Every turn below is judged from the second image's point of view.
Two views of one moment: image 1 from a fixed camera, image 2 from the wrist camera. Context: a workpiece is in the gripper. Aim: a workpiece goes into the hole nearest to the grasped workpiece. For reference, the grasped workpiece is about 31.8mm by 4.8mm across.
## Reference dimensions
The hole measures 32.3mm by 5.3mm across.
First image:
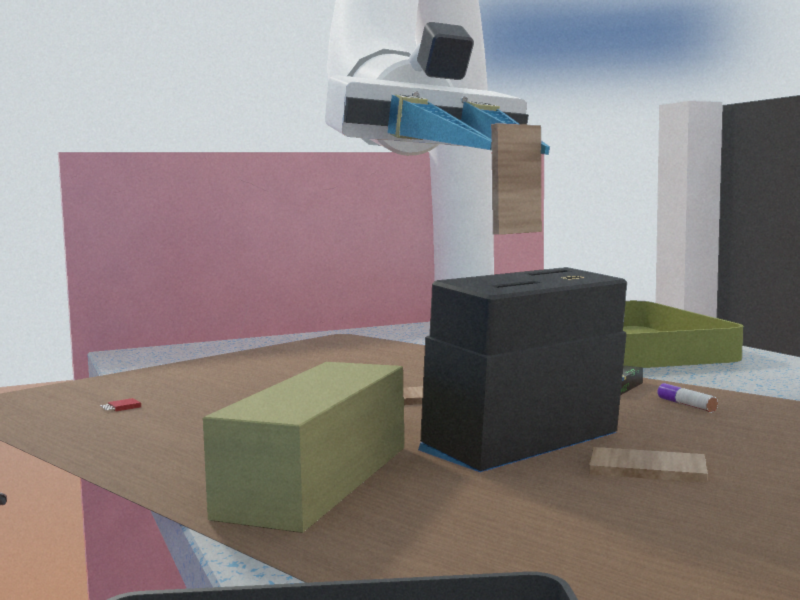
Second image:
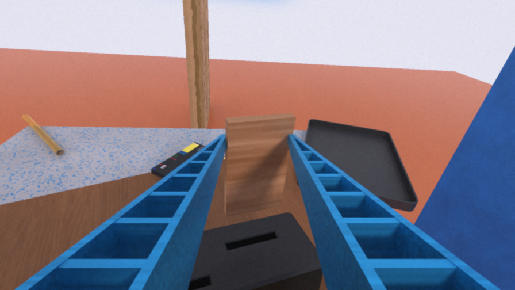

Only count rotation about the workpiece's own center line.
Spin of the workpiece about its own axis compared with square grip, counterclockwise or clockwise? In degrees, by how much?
counterclockwise, 19 degrees
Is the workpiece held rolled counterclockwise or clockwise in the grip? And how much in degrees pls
counterclockwise, 19 degrees
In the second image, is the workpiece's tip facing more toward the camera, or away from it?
away
